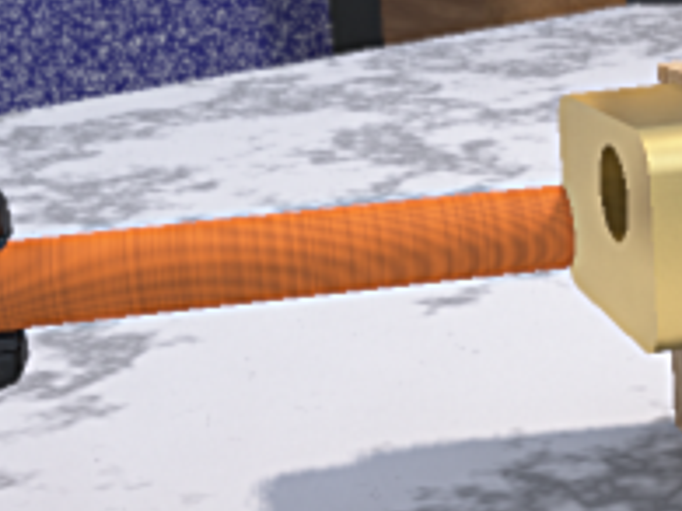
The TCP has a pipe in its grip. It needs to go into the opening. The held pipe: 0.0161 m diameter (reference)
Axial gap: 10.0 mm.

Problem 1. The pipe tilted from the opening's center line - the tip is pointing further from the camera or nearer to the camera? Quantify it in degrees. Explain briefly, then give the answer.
If it were straight, the pipe would be seen about 76° from end-on
It's seen about 78° from end-on
Its rear end leans 78 - 76 = 2° further from the camera, so its tip points nearer to the camera
So: 2 degrees nearer
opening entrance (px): x=613, y=193
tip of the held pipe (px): x=564, y=226
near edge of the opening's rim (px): x=627, y=191
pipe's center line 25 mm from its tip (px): x=435, y=240
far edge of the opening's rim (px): x=600, y=195
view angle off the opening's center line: 74 degrees
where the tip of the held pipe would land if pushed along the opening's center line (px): x=614, y=220
